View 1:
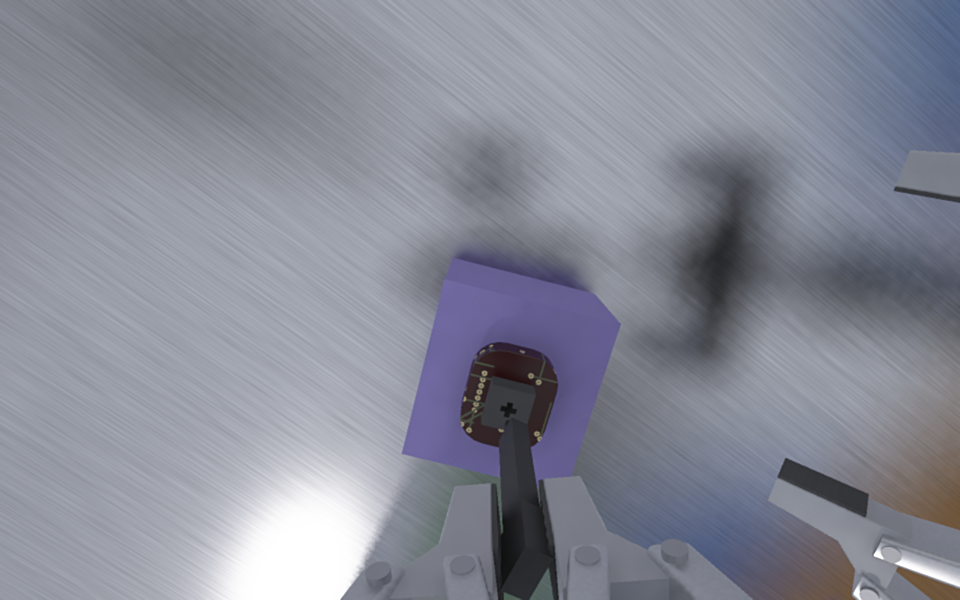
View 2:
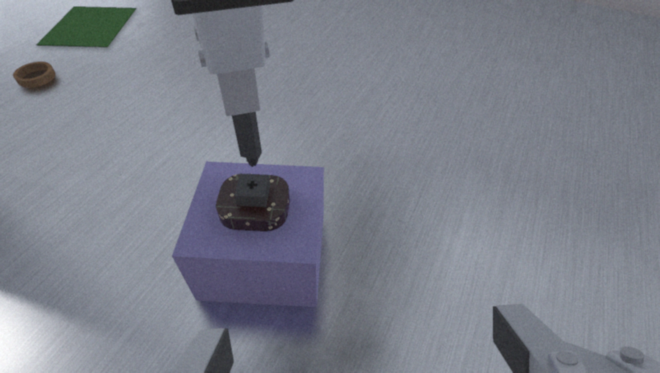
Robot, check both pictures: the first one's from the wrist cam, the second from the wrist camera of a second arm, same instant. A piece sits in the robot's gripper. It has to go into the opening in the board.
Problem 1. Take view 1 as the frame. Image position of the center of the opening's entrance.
[508, 410]
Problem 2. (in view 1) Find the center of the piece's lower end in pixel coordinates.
[511, 422]
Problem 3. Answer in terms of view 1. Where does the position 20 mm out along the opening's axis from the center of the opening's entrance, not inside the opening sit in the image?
[511, 438]
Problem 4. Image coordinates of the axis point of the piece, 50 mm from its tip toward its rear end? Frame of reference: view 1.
[521, 525]
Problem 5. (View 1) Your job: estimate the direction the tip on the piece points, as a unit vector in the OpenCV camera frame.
[0.02, -0.23, 0.97]
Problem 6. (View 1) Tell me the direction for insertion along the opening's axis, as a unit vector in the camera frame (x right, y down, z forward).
[0.02, -0.23, 0.97]
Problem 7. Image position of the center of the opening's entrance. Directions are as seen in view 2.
[251, 184]
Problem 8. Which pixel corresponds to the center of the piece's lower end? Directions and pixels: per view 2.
[253, 165]
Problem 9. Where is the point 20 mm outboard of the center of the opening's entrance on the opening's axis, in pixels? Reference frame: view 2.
[246, 156]
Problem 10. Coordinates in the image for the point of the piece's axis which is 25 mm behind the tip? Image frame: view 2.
[245, 123]
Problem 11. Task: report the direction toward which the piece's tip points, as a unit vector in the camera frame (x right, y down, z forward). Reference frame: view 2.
[-0.02, 0.66, 0.75]
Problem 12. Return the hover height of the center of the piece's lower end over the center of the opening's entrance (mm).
14.1 mm
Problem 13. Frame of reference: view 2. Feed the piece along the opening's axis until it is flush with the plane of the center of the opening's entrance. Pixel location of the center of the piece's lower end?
[256, 184]
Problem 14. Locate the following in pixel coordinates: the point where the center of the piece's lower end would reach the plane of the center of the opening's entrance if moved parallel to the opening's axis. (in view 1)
[510, 403]
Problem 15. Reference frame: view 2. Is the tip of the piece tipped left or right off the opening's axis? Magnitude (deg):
0°
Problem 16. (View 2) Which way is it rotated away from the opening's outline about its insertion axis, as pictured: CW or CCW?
CW
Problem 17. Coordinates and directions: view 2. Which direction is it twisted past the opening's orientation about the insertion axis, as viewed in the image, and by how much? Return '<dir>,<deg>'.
clockwise,11
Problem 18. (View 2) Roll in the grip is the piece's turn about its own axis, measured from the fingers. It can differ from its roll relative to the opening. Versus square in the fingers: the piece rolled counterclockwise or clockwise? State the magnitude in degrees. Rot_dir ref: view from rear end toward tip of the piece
clockwise, 31°
